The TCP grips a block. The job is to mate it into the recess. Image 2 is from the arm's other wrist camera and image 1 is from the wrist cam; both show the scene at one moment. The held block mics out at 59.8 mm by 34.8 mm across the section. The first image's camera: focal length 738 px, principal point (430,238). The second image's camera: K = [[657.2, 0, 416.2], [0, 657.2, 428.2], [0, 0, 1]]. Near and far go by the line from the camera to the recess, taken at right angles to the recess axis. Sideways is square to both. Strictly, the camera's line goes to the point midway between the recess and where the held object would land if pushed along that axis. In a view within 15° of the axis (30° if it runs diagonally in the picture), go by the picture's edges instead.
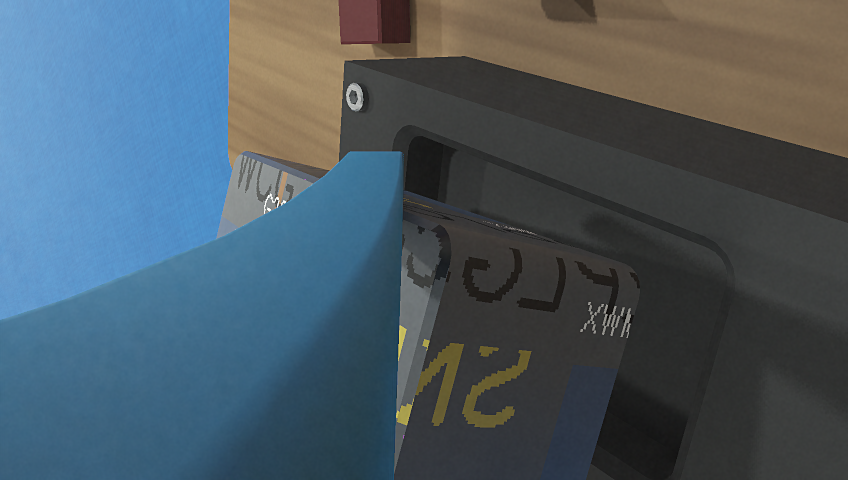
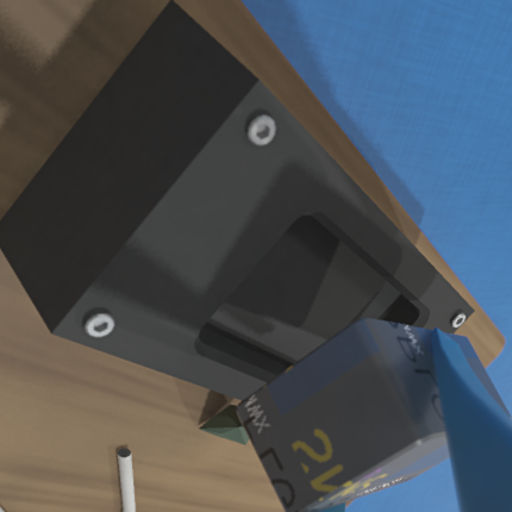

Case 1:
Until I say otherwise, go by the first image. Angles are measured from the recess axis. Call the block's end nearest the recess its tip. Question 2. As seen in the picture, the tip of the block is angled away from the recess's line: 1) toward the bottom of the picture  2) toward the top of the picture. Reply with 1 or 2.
1
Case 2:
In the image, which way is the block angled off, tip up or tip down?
Tip down
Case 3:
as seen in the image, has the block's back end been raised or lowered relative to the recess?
it's been raised.
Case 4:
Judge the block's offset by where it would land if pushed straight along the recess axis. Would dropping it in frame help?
No
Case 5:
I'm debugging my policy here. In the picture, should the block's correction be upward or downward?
Upward
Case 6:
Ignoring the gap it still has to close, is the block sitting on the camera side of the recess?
Yes
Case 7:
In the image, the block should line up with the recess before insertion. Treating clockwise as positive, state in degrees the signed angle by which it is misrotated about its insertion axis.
-8.1°
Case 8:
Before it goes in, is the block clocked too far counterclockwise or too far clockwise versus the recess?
counterclockwise
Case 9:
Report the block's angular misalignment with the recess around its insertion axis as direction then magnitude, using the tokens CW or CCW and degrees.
CCW 8.1
